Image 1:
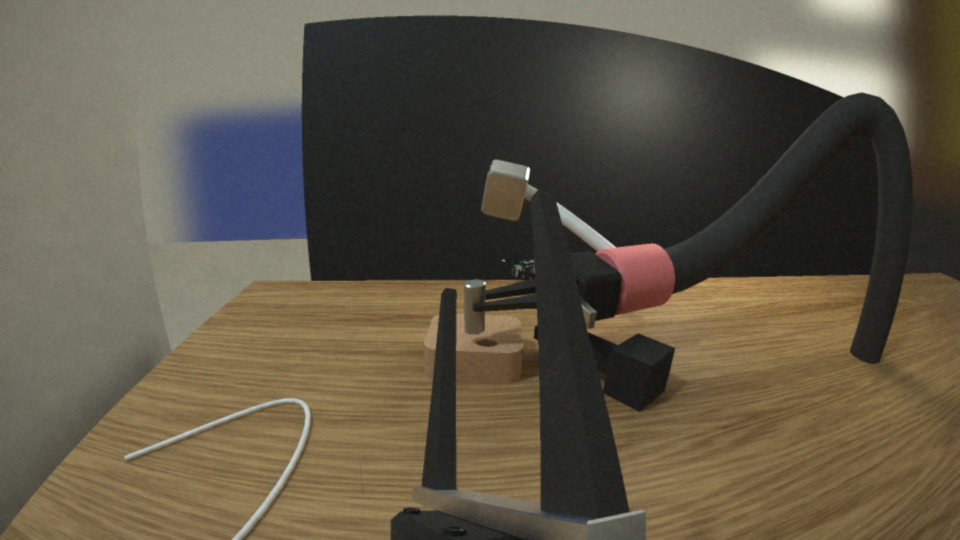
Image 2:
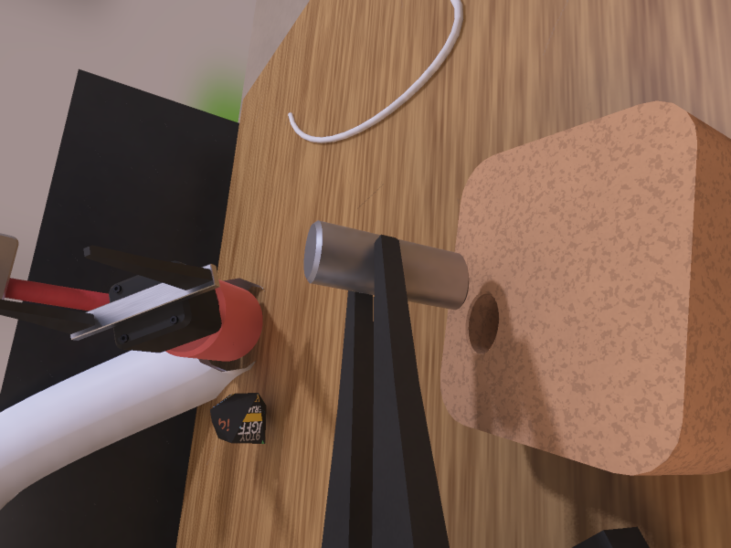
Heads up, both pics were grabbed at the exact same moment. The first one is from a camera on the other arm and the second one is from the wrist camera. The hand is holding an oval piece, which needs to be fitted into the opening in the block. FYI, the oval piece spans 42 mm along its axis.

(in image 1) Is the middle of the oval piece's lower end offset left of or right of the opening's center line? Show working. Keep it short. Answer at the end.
Leading end at (474, 331), opening at (487, 342)
Gap along the axis ≈ 9.7 mm
Pushed straight in, it lands at (474, 342)
Its miss has a component of 12.6 px left
Scale that way ≈ 1.28 px/mm
Offset = 12.6 / 1.28 = 9.8 mm
Answer: left

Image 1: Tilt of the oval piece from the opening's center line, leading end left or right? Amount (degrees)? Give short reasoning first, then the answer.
Leading end at (474, 331)
30 mm back along its center line: (474, 297)
If it were straight, that would be at (475, 295)
The difference has a component of 0.4 px left
At about 1.35 px/mm, that's 0.4 / 1.35 = 0.3 mm
Its rear end leans asin(0.3 / 30) = 1° that way, so its leading end points right
Answer: 1° right

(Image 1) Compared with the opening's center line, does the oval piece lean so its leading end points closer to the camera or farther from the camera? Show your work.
Leading end at (474, 331)
30 mm back along its center line: (474, 297)
If it were straight, that would be at (475, 295)
The difference has a component of 1.9 px closer to the camera
At about 0.49 px/mm, that's 1.9 / 0.49 = 3.9 mm
Its rear end leans asin(3.9 / 30) = 7° that way, so its leading end points farther from the camera
Answer: farther

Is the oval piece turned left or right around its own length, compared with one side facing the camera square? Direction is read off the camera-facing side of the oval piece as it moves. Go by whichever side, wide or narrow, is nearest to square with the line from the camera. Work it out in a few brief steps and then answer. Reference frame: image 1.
Across its leading end, its midline runs from (465, 332) to (483, 329)
Square to the camera, that would run from (465, 331) to (483, 331)
So it's rolled about 17° right
Answer: right

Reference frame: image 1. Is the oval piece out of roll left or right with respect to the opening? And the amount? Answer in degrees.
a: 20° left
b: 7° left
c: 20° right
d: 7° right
c

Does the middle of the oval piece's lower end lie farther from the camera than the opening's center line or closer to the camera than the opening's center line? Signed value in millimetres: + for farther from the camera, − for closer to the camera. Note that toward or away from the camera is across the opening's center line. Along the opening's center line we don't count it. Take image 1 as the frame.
0.4

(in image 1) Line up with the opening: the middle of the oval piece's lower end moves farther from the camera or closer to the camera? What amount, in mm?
0.4 mm closer
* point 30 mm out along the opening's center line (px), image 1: (488, 307)
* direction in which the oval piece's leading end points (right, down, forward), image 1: [-0.01, 0.91, 0.42]
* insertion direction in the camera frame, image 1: [-0.02, 0.95, 0.30]
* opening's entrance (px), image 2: (481, 323)
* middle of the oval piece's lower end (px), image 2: (458, 281)
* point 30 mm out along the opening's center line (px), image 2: (391, 306)
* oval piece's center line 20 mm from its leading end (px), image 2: (392, 267)
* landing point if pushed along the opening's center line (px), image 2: (485, 287)

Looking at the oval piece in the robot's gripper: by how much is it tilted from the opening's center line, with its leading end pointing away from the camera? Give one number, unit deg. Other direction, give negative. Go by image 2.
-7

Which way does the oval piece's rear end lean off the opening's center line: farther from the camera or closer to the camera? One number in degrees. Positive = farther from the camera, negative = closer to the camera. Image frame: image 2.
7
